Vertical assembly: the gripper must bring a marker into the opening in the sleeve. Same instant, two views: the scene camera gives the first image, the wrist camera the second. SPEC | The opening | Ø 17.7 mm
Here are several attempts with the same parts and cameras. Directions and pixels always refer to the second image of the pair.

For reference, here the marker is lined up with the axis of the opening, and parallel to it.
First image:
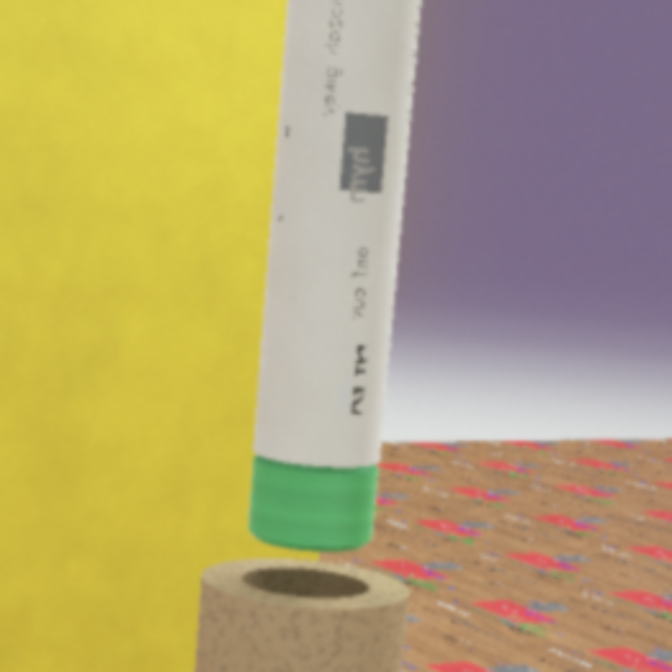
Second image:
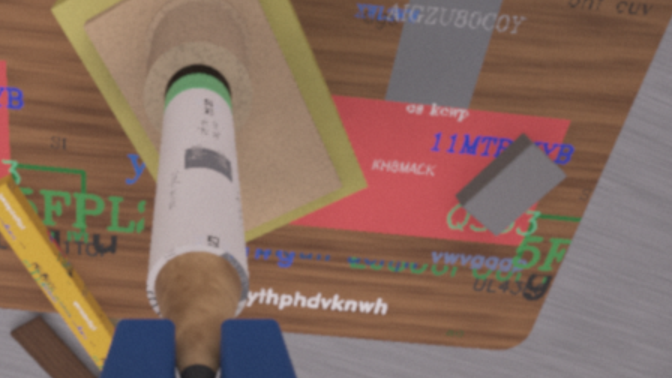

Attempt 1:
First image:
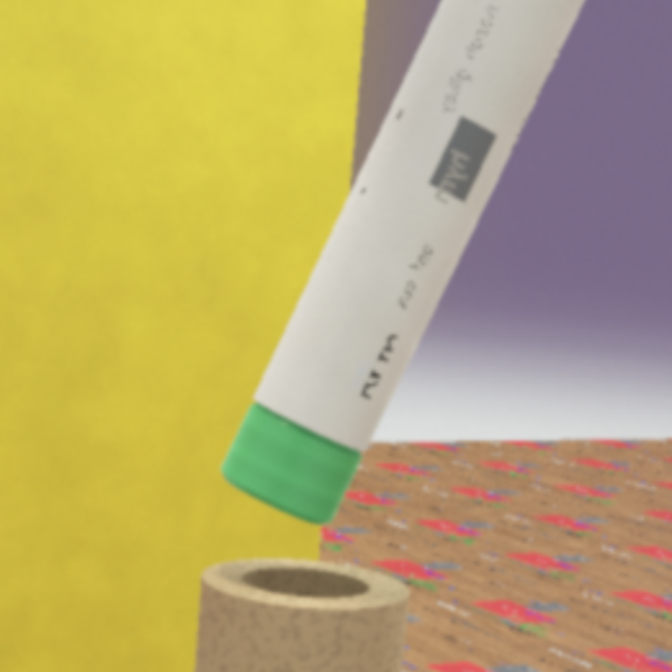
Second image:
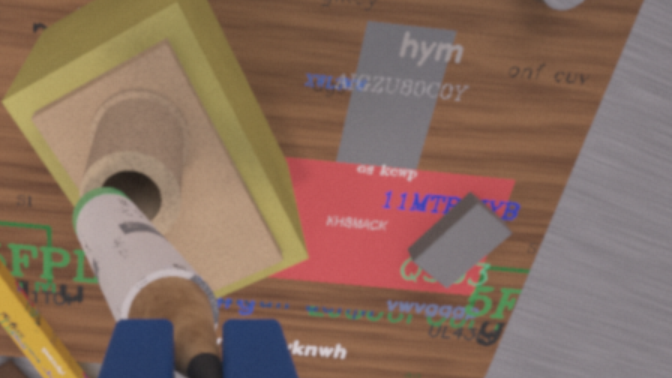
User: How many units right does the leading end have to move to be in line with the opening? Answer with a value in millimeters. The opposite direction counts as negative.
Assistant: 6.2
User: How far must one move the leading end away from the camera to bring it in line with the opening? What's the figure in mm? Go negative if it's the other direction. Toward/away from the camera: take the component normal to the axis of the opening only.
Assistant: -1.9
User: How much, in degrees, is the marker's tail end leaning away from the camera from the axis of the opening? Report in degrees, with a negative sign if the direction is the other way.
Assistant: -19
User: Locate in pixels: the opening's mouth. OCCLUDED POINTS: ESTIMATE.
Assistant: (130, 199)

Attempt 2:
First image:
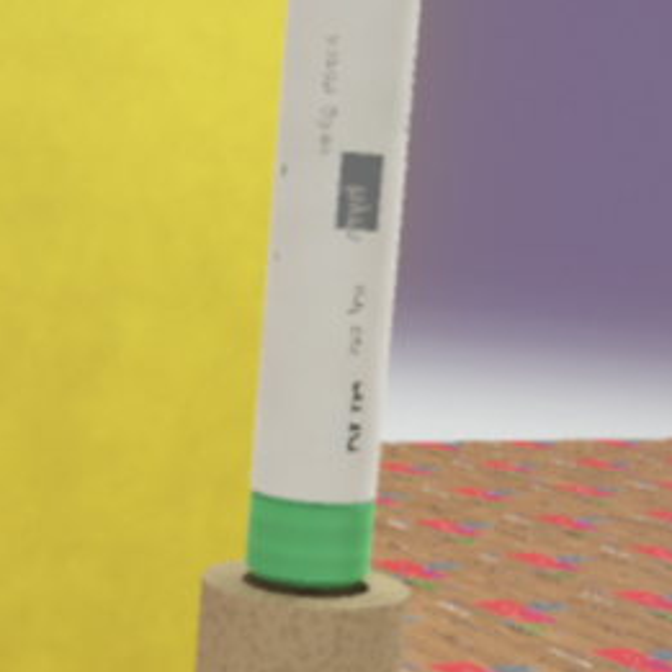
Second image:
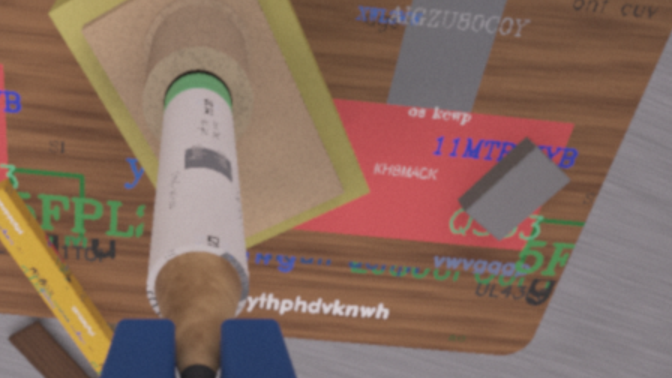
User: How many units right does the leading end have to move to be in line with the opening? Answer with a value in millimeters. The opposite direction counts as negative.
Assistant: 0.0
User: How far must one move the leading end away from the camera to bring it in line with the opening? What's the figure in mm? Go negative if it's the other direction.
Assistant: -0.1
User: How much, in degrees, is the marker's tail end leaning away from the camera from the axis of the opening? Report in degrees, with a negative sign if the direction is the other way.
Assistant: 0
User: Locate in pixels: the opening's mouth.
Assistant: (197, 104)
